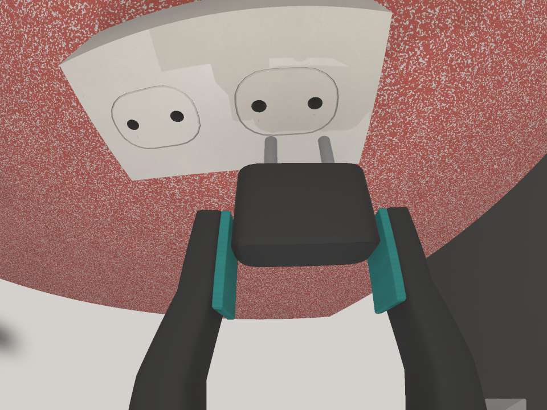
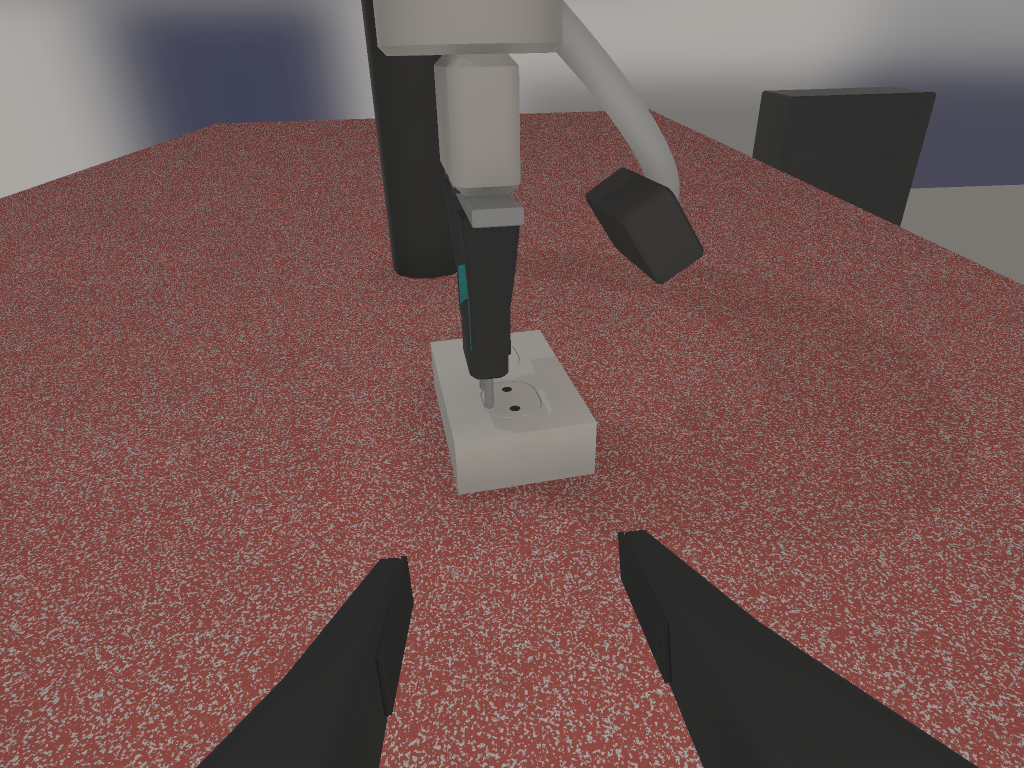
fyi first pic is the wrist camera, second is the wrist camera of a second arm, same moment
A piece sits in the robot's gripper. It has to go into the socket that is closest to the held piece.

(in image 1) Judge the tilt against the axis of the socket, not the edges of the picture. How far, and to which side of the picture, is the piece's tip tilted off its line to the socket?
2° to the right
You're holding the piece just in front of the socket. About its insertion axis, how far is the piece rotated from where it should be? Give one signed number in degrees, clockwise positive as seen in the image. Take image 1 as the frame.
+2°
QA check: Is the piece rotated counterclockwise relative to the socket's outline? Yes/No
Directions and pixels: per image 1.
No
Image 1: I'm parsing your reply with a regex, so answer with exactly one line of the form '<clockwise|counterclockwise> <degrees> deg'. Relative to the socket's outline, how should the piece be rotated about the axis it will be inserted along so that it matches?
counterclockwise 2 deg
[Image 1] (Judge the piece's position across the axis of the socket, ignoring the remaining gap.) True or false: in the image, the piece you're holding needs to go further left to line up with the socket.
True
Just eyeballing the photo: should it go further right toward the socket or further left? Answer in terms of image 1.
It should go further left.
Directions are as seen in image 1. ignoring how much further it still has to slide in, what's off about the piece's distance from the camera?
it's too far
